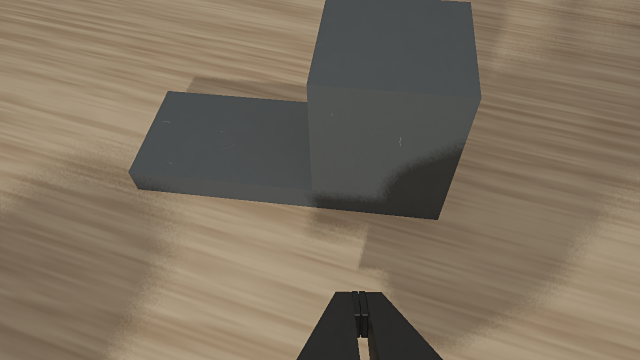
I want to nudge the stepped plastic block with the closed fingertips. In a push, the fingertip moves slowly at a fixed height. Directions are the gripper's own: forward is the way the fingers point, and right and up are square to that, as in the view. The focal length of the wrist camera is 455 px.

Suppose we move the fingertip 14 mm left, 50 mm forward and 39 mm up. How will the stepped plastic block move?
It slides, and turns clockwise by about 10° (seen from above).
